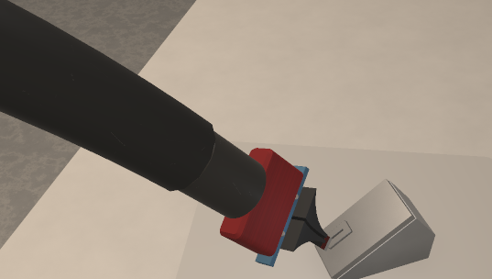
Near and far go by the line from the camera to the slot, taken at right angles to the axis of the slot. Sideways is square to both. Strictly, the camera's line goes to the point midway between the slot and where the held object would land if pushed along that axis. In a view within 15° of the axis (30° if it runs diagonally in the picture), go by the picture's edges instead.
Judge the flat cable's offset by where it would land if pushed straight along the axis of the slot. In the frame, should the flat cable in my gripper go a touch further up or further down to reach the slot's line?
up

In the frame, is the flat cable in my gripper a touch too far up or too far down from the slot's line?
down

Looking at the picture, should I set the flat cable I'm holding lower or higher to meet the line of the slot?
higher

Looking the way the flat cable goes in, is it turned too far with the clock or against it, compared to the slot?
Against it

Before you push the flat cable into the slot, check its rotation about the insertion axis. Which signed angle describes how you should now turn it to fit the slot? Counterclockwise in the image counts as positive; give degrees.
-32°

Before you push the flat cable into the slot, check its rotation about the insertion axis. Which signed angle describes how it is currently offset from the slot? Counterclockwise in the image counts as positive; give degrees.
+32°

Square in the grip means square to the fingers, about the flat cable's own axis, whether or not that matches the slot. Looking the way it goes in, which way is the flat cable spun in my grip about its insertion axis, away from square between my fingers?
Clockwise

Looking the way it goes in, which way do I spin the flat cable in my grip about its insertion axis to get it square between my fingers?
Counterclockwise

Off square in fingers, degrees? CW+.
+8°
